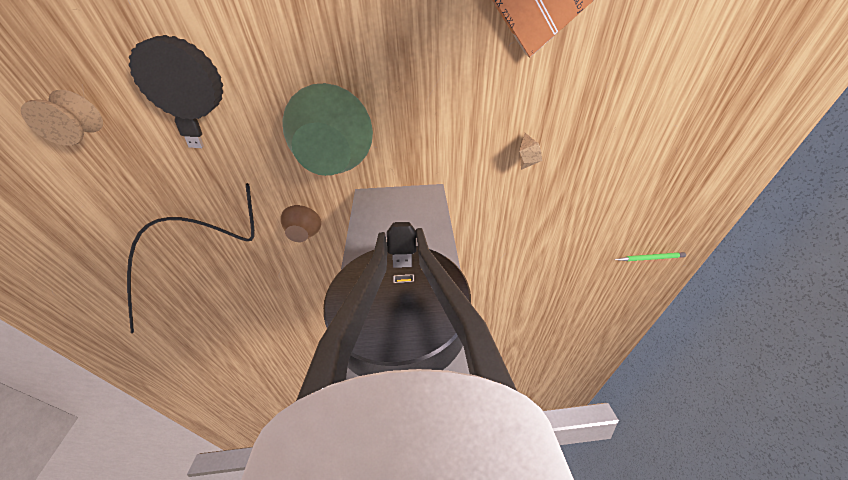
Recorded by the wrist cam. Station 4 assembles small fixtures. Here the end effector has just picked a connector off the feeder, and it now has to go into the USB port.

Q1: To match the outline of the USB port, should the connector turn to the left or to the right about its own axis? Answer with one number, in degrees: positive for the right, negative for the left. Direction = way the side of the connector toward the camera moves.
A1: -2
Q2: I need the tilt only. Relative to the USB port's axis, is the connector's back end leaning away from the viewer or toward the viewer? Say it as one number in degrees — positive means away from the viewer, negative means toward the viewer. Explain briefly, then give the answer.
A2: If it were straight, the connector would be seen about 43° from end-on
It's seen about 50° from end-on
Its back end leans 50 - 43 = 7° away from the viewer, so its tip points toward the viewer
=> 7
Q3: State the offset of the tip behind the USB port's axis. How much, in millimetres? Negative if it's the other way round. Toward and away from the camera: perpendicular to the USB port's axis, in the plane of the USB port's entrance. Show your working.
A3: Tip at (402, 265), USB port at (403, 278)
Gap along the axis ≈ 14.6 mm
Pushed straight in, it lands at (403, 279)
Its miss has a component of 1.2 px toward the viewer
Scale that way ≈ 1.12 px/mm
Offset = 1.2 / 1.12 = 1.1 mm
=> -1.1
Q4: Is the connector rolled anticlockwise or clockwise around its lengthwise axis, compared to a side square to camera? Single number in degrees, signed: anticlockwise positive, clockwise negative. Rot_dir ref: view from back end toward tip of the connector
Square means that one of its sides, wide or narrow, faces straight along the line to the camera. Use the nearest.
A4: 1
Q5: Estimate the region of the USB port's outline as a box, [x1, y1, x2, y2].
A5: [394, 275, 413, 282]
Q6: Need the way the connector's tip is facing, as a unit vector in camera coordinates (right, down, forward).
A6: [-0.02, 0.81, 0.59]
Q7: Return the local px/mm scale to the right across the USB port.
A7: 1.5
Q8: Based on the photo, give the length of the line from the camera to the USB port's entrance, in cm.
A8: 21.7 cm
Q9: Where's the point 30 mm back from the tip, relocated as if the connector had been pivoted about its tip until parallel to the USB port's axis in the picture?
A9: (398, 230)
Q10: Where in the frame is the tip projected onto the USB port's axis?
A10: (402, 263)
